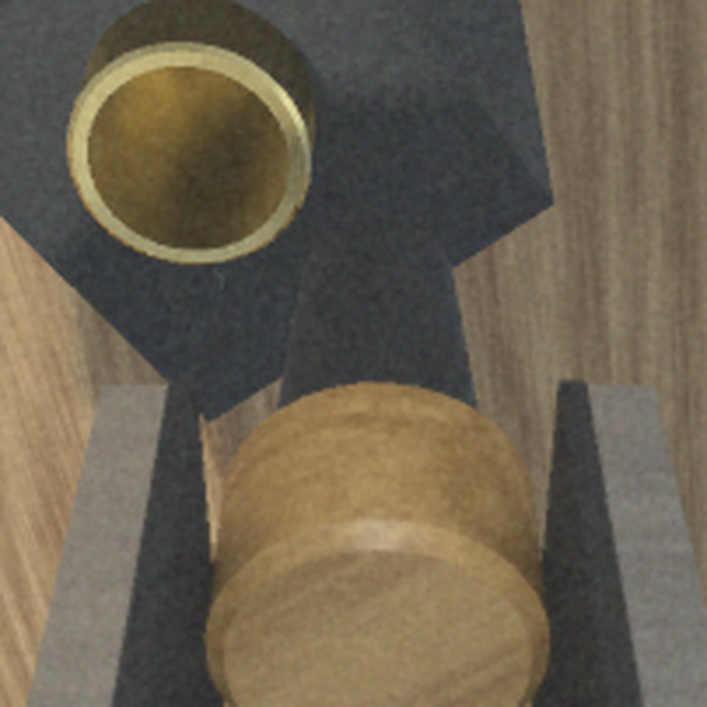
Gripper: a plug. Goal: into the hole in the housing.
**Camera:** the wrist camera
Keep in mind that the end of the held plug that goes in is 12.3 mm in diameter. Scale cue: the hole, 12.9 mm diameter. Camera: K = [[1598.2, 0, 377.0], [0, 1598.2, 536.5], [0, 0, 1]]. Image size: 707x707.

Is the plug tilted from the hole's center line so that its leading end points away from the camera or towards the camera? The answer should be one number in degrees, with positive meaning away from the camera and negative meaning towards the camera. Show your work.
If it were straight, the plug would be seen about 32° from end-on
It's seen about 32° from end-on
Its tail end leans 32 - 32 = 0°
Final answer: 0
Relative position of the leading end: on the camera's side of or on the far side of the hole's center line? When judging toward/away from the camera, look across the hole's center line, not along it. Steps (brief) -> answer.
Leading end at (377, 287), hole at (188, 162)
Gap along the axis ≈ 1.7 mm
Pushed straight in, it lands at (377, 273)
Its miss has a component of 91.8 px away from the camera
Scale that way ≈ 13.54 px/mm
Offset = 91.8 / 13.54 = 6.8 mm
Final answer: Far side
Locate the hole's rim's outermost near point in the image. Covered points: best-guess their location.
(192, 66)
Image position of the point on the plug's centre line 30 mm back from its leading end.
(377, 594)
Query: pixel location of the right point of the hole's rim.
(289, 172)
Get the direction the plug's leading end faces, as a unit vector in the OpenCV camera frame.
[0.00, -0.65, 0.76]
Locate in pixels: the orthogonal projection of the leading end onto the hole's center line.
(186, 175)
